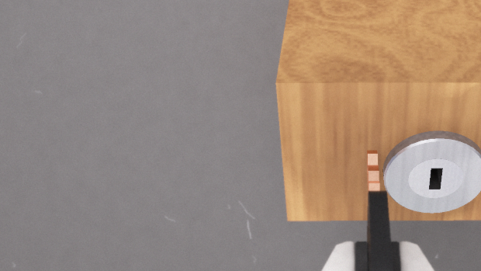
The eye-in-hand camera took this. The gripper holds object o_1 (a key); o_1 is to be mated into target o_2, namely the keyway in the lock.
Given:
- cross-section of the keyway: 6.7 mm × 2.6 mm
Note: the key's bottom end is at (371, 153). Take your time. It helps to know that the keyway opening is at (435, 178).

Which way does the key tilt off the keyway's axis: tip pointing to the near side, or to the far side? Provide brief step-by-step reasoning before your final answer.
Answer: If it were straight, the key would be seen about 43° from end-on
It's seen about 39° from end-on
Its rear end leans 43 - 39 = 4° to the near side, so its tip points to the far side
Answer: far side
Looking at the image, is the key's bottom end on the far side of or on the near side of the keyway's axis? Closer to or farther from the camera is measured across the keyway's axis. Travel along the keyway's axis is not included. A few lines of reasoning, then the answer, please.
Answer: Tip at (371, 153), keyway at (435, 178)
Gap along the axis ≈ 2.1 mm
Pushed straight in, it lands at (371, 146)
Its miss has a component of 38.2 px to the near side
Scale that way ≈ 3.35 px/mm
Offset = 38.2 / 3.35 = 11.4 mm
Answer: near side
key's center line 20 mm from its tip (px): (375, 224)
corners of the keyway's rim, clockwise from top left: (430, 167), (442, 167), (440, 189), (428, 189)
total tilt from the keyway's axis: 4°
